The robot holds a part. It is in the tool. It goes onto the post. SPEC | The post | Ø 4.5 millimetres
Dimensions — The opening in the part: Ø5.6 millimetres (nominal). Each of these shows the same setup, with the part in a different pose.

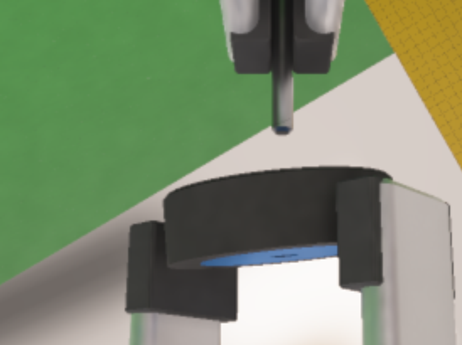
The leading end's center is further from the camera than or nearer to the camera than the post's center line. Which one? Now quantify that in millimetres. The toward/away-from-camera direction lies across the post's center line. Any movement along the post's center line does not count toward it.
Nearer, 1.3 mm

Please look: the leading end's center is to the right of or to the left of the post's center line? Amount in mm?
Left, 0.9 mm

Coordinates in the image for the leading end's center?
(277, 188)

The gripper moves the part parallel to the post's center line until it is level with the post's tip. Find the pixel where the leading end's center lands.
(277, 131)

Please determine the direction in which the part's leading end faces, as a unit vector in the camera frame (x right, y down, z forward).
[-0.10, -0.98, 0.19]

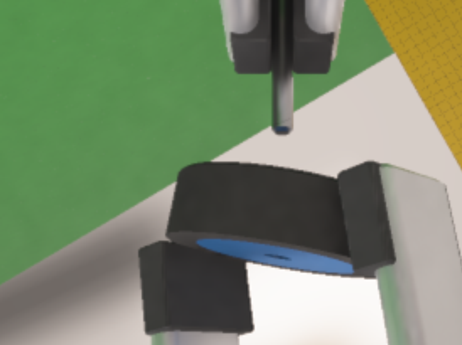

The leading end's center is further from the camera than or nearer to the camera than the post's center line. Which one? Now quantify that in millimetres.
Further, 2.7 mm

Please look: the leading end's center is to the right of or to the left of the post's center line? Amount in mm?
Right, 1.4 mm

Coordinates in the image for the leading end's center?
(289, 191)

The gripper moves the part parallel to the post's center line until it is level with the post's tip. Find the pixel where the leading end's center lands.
(289, 137)

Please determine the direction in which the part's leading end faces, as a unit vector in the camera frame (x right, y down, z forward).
[0.17, -0.96, 0.23]

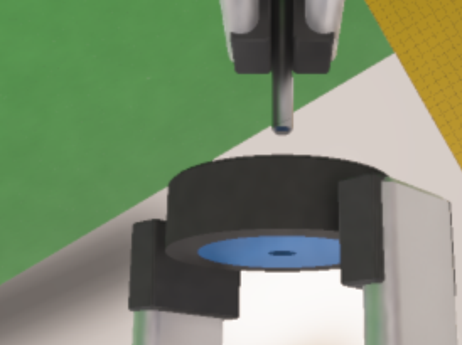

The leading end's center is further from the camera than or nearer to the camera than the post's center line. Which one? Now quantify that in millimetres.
0.0 mm

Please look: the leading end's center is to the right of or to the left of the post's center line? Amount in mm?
0.0 mm

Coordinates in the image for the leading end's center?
(282, 186)

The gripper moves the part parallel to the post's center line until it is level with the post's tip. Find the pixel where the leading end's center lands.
(282, 133)

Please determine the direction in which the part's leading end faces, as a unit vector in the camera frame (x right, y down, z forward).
[0.00, -0.96, 0.30]

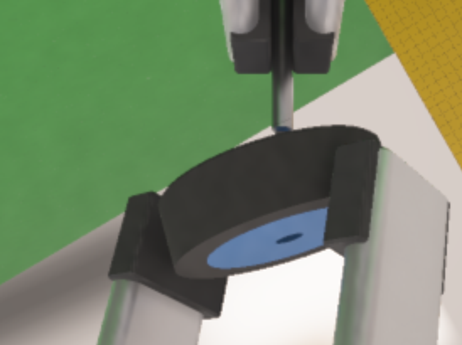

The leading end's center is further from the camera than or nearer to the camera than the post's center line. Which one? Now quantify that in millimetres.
Nearer, 2.9 mm

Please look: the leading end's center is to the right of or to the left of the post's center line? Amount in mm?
Left, 2.5 mm

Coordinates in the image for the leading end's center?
(269, 174)

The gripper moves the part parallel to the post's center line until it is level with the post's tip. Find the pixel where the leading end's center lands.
(269, 128)

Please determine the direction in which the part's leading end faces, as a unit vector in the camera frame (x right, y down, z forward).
[-0.29, -0.90, 0.31]

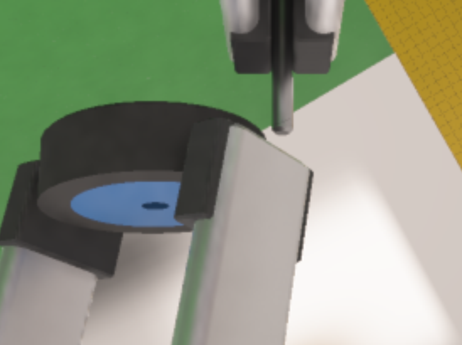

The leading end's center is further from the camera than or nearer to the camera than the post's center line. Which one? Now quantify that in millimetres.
Further, 2.9 mm

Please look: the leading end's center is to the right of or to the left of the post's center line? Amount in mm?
Left, 25.6 mm

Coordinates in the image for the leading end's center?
(155, 142)

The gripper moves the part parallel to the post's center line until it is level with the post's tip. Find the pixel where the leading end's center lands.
(156, 134)

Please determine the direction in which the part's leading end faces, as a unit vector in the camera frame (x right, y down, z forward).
[-0.04, -0.94, 0.33]

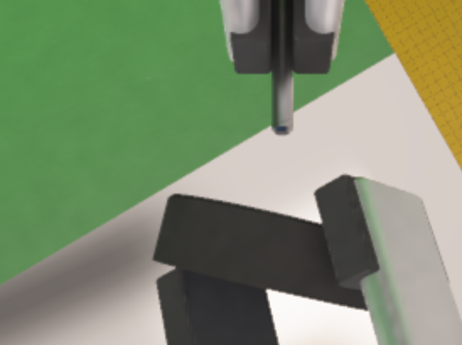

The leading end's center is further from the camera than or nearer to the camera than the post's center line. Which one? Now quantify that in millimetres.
Further, 3.6 mm

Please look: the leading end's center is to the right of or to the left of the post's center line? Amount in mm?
Left, 0.6 mm

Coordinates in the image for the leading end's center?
(279, 219)

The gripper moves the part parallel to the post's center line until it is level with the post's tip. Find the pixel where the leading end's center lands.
(279, 138)

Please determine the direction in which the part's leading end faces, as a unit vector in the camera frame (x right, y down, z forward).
[0.23, -0.97, 0.13]

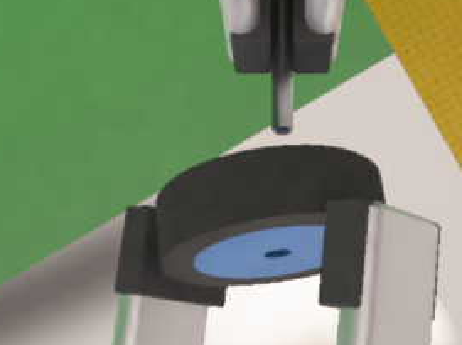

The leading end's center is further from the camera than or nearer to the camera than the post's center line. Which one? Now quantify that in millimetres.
Further, 1.6 mm

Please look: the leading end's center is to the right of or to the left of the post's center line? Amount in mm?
Left, 2.8 mm

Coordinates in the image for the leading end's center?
(268, 189)

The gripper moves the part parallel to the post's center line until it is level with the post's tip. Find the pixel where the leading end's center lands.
(268, 135)

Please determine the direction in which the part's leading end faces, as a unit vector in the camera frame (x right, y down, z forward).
[-0.14, -0.91, 0.39]

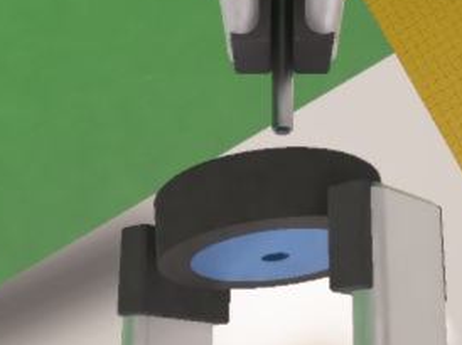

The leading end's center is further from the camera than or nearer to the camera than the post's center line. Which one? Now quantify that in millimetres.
Further, 0.6 mm

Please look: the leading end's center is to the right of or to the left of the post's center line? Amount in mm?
Left, 2.9 mm

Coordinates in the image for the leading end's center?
(267, 192)

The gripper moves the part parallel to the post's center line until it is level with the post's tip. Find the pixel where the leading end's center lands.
(268, 134)

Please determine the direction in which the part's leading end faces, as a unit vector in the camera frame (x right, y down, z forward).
[-0.12, -0.91, 0.40]
